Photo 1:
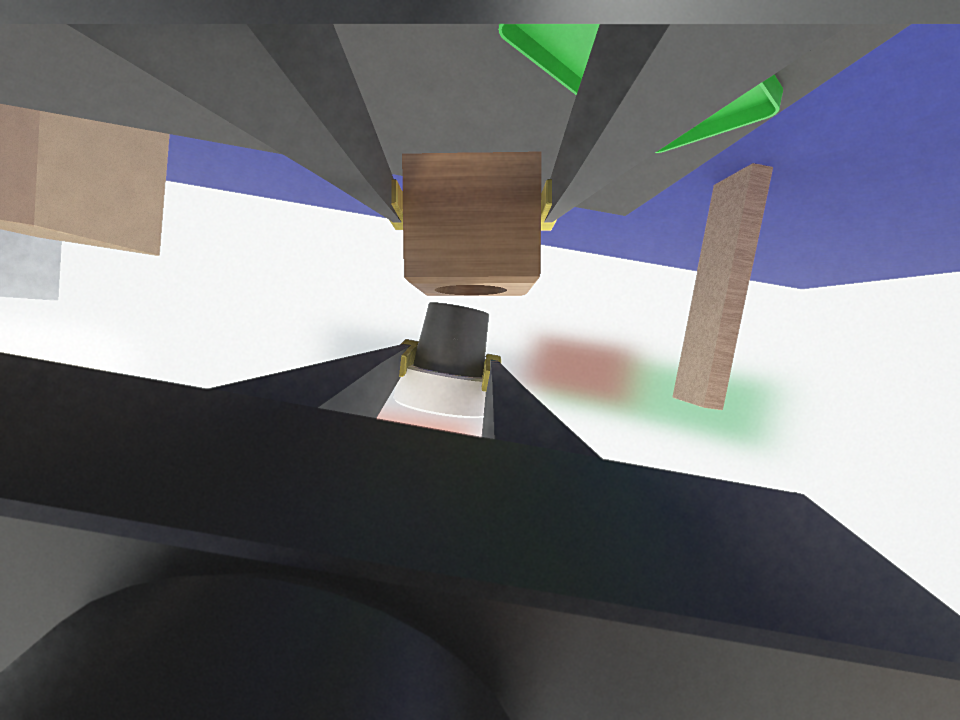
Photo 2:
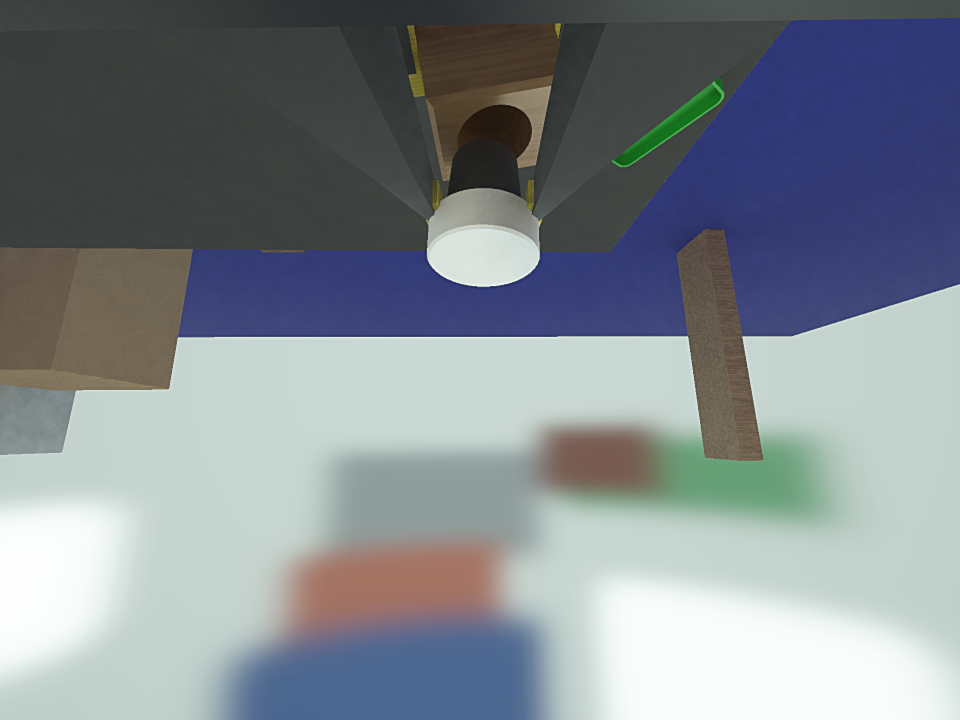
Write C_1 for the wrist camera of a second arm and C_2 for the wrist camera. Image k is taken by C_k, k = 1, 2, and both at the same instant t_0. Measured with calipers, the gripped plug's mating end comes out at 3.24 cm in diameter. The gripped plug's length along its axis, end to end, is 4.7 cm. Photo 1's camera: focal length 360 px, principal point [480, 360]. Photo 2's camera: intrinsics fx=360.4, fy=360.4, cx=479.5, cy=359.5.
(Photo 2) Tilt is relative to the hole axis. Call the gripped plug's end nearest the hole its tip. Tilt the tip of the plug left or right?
Left

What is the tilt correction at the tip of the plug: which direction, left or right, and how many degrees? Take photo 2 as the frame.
Left, 10°

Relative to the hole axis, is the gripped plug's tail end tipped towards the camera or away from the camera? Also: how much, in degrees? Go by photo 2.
Towards, 3°

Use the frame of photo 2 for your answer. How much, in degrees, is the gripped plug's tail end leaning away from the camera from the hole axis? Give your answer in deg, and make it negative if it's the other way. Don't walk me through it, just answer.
-3

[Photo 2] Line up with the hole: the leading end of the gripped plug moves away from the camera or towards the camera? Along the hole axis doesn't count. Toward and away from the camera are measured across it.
Towards

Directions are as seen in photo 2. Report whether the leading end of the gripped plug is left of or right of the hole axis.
Left

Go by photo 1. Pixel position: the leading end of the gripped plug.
[459, 308]

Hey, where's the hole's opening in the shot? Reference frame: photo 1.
[470, 290]

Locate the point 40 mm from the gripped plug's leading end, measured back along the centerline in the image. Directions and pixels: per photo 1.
[444, 392]

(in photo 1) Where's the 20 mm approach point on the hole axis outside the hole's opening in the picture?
[470, 334]

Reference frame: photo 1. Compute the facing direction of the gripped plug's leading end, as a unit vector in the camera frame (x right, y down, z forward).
[0.18, -0.98, -0.02]

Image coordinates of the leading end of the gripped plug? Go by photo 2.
[484, 167]

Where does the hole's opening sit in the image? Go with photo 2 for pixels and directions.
[494, 140]

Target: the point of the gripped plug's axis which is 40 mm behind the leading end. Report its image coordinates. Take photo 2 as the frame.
[483, 247]

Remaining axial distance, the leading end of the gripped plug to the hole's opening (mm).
7.7 mm

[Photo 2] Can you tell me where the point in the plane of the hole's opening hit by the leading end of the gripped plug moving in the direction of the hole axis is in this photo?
[481, 152]

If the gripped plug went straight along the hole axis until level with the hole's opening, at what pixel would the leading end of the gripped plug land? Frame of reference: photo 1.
[459, 292]
